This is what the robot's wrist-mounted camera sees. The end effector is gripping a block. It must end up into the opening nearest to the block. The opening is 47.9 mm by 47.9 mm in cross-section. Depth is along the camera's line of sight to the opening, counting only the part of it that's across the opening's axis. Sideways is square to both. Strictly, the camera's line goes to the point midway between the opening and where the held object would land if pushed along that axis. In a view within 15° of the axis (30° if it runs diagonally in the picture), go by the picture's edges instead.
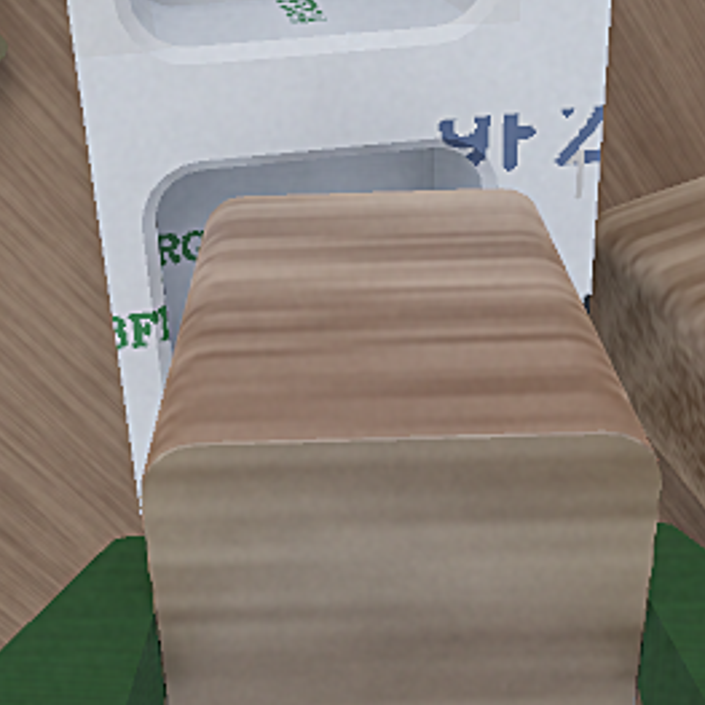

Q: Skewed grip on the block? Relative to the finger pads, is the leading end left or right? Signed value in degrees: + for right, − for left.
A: 0

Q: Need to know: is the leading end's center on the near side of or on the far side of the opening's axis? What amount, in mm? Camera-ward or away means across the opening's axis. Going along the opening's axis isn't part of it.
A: 1.7 mm to the near side

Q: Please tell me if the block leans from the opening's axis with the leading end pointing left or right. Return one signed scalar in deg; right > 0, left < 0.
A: +9

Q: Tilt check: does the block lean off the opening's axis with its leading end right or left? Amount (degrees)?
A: 9 degrees right

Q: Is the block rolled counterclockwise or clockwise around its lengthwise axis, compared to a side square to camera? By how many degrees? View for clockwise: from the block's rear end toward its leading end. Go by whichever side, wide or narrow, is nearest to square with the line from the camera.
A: 4 degrees clockwise

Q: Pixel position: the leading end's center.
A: [374, 343]

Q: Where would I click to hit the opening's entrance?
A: [329, 316]

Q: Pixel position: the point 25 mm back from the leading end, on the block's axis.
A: [382, 441]

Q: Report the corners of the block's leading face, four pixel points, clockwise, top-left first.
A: [201, 197], [543, 186], [526, 473], [225, 481]

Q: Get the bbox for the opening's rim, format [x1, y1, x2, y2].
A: [150, 146, 487, 470]

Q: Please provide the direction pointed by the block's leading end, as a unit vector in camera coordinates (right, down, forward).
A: [0.00, -0.45, 0.89]

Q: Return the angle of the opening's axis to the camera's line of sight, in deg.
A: 27

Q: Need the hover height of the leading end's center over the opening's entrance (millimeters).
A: 16.0

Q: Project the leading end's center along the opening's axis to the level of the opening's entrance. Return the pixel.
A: [352, 295]

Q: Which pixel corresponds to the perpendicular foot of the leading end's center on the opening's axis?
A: [349, 365]
